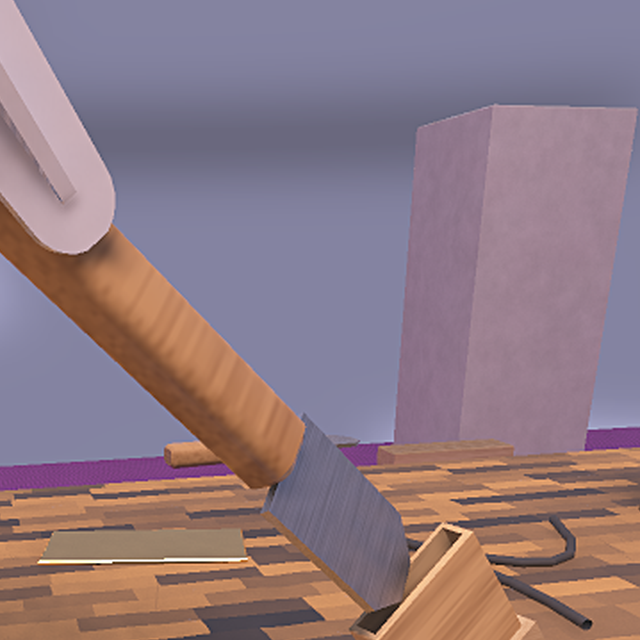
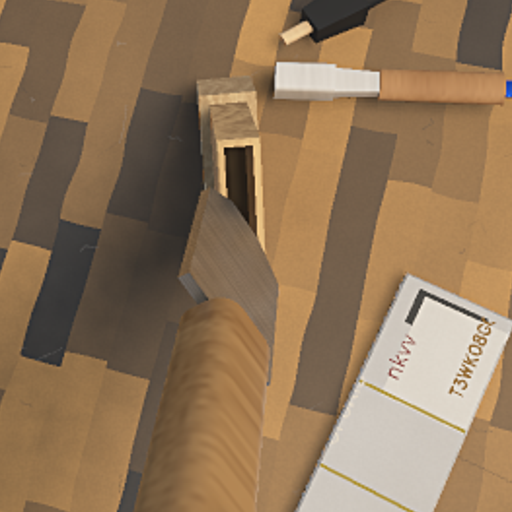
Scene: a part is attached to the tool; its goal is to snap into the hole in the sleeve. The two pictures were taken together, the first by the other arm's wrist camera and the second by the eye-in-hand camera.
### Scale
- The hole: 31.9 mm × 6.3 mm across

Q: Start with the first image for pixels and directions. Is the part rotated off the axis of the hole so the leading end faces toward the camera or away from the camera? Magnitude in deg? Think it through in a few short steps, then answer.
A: If it were straight, the part would be seen about 47° from end-on
It's seen about 53° from end-on
Its back end leans 53 - 47 = 6° away from the camera, so its leading end points toward the camera
Final answer: 6 degrees toward
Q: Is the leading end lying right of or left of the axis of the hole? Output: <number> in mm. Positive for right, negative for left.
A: -1.3
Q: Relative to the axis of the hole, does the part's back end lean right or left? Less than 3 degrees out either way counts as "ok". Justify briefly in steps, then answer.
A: Leading end at (404, 581)
50 mm back along its center line: (264, 443)
If it were straight, that would be at (305, 423)
The difference has a component of 46.3 px left
At about 5.07 px/mm, that's 46.3 / 5.07 = 9.1 mm
Its back end leans asin(9.1 / 50) = 10° that way, so its leading end points right
Final answer: left
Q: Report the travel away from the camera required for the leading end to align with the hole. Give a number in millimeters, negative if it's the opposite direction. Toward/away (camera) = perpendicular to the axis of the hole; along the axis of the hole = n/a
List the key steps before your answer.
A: The first image: leading end at (404, 581), hole at (409, 579)
The second image: leading end at (243, 222), hole at (242, 214)
Let g be the gap along the axis, d the offset away from the first image's camera, and s the offset to the right in the first image
s ≈ -1.3 mm
In the first image it looks 0.2 mm out along the axis: 0.74 g + 0.68 d = 0.2
In the second image it looks 1.8 mm out along the axis: 0.34 g - 0.55 d - 0.77 s = 1.8
Solving: g = 1.0 mm, d = -0.8 mm
Final answer: 0.8
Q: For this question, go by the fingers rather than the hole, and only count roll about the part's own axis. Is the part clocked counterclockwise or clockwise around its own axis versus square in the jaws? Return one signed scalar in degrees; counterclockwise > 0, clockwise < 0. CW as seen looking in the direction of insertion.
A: 29
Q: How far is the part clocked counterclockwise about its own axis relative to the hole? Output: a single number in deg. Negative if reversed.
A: 29
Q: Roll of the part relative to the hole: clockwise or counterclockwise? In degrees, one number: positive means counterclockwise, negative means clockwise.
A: 29
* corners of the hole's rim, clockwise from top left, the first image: (442, 527), (462, 533), (375, 634), (356, 625)
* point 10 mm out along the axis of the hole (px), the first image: (392, 552)
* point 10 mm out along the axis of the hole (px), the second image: (245, 229)
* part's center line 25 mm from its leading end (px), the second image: (234, 279)
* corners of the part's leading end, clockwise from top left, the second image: (227, 203), (232, 201), (258, 240), (254, 242)
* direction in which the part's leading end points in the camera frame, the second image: [0.23, -0.46, 0.86]
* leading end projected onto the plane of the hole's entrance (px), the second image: (243, 220)
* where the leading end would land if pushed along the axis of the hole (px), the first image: (406, 584)
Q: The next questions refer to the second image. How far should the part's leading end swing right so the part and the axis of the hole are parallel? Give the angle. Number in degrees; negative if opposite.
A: -10
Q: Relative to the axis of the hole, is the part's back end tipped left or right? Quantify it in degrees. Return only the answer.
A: 10 degrees left
